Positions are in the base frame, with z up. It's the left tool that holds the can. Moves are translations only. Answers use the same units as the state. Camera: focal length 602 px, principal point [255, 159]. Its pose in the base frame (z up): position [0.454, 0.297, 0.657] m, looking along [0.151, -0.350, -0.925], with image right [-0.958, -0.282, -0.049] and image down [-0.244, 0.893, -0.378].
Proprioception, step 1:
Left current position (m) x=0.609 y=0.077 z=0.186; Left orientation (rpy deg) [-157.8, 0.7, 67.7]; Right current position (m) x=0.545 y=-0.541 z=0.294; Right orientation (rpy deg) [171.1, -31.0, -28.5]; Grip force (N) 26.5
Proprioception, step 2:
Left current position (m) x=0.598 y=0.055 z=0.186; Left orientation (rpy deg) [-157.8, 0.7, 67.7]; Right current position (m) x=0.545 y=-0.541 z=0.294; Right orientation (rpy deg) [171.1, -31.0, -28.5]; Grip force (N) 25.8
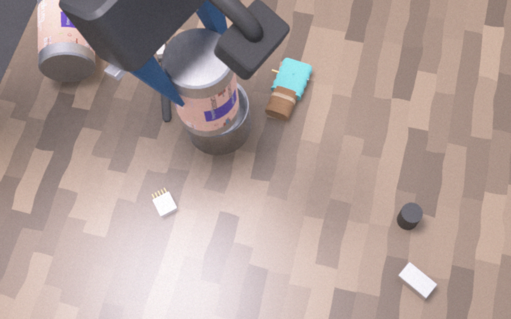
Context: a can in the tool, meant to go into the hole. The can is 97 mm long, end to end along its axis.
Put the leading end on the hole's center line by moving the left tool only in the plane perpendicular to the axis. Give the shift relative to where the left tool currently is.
x=0.002 y=-0.014 z=0.000
